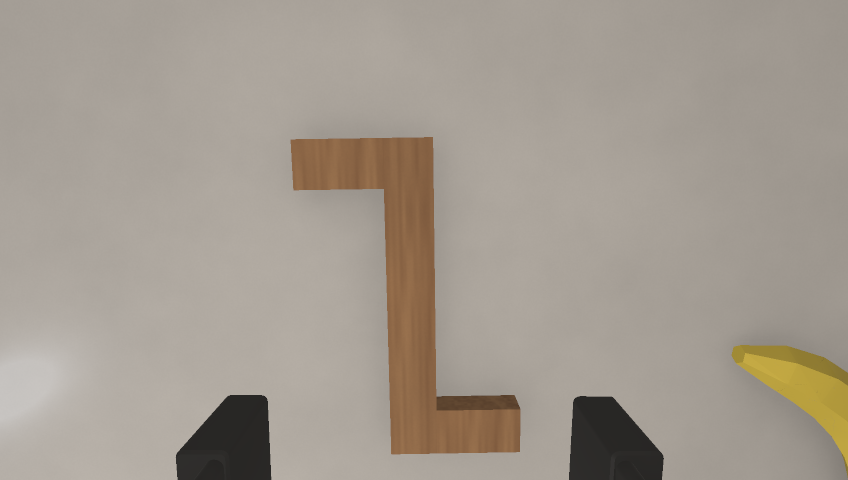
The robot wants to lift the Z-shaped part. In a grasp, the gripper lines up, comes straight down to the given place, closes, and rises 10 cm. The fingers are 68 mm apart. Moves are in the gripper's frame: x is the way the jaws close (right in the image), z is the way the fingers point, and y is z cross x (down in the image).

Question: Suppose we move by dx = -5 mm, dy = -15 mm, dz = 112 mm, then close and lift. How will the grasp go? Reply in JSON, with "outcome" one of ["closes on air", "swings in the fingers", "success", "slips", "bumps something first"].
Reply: {"outcome": "success"}

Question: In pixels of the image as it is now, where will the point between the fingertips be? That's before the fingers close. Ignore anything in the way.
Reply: (410, 270)

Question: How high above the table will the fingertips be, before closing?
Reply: 6 mm

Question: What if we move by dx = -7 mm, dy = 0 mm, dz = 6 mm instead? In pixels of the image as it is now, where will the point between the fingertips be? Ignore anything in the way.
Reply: (392, 424)

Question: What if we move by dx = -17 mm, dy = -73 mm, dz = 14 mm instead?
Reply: (348, 116)

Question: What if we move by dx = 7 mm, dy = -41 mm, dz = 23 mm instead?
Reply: (446, 244)
